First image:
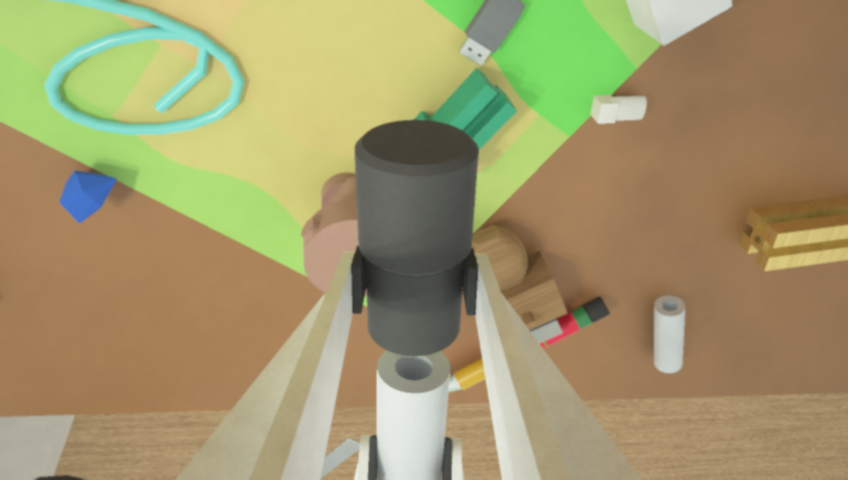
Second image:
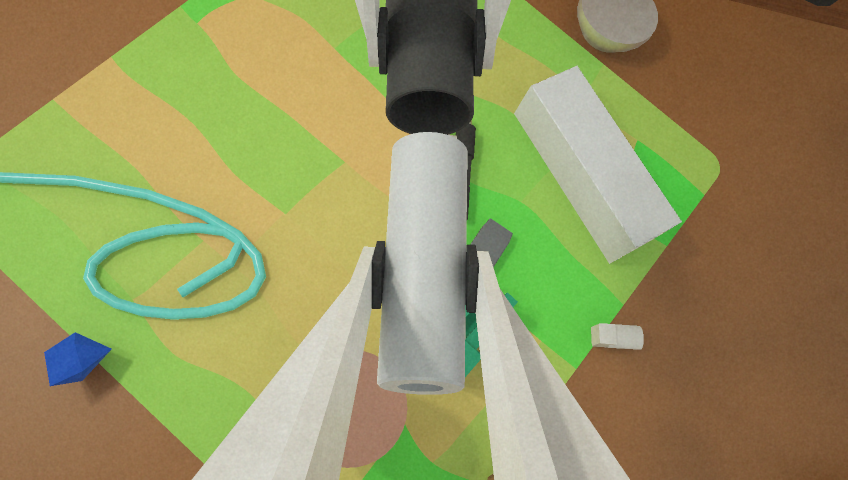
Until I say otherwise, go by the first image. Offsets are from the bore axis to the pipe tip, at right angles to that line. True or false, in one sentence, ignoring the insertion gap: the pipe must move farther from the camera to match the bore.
True, it must move farther from the camera.
